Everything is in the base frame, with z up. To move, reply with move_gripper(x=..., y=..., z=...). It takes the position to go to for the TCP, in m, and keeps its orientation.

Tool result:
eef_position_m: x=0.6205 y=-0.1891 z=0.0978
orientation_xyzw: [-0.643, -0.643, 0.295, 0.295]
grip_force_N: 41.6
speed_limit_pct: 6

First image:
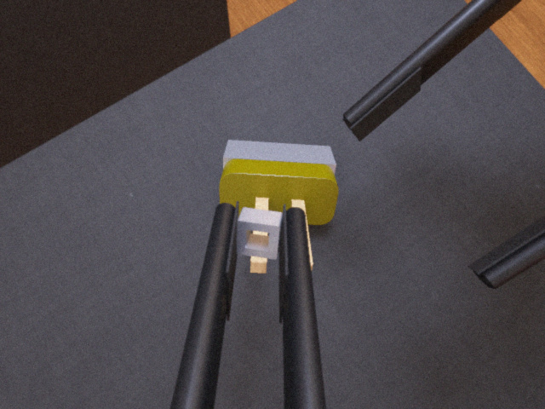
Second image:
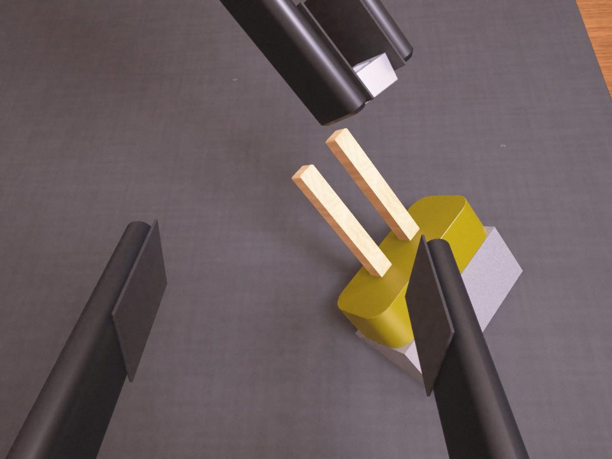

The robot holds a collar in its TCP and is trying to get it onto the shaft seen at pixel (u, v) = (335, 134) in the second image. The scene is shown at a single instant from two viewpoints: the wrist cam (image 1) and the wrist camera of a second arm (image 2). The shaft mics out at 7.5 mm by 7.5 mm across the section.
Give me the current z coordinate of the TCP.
0.0978 m
